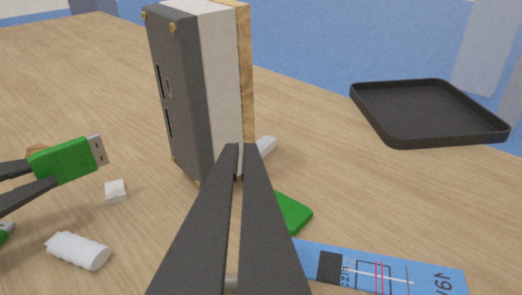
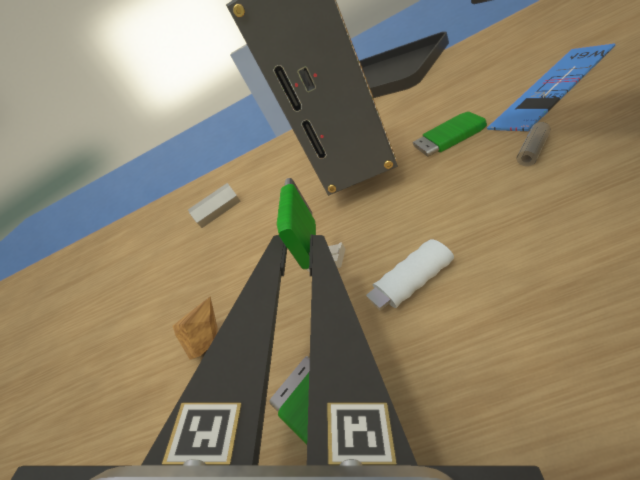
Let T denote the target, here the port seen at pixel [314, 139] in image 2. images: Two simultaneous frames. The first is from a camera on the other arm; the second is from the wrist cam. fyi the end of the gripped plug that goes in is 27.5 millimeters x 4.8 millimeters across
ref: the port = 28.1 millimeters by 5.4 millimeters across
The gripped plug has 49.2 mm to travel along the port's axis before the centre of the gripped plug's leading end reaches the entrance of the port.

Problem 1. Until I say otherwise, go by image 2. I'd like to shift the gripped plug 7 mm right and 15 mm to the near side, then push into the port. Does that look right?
Yes. It's already straight, so go ahead.
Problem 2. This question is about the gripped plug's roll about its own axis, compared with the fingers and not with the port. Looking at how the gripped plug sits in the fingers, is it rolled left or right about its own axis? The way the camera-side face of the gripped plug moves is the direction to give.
left
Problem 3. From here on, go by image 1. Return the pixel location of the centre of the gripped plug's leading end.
[104, 148]
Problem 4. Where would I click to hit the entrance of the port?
[169, 123]
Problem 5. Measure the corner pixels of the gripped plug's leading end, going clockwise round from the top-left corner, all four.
[97, 132], [99, 134], [110, 164], [108, 161]
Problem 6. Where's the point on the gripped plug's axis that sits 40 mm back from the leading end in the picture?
[47, 169]
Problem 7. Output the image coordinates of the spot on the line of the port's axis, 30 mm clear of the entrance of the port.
[132, 136]
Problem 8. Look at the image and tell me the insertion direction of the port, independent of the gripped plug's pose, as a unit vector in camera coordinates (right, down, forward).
[0.78, -0.36, 0.51]
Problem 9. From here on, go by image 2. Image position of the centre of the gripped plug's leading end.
[299, 197]
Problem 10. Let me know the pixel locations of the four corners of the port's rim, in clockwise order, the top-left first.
[300, 122], [308, 118], [327, 156], [319, 159]
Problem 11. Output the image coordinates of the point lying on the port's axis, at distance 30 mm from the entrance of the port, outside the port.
[313, 159]
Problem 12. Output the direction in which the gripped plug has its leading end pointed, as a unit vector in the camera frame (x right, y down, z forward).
[-0.03, -0.61, 0.80]
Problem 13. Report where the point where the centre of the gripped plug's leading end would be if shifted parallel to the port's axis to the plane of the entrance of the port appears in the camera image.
[302, 160]
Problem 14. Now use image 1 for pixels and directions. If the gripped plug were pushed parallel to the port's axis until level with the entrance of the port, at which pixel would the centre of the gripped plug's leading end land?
[163, 127]
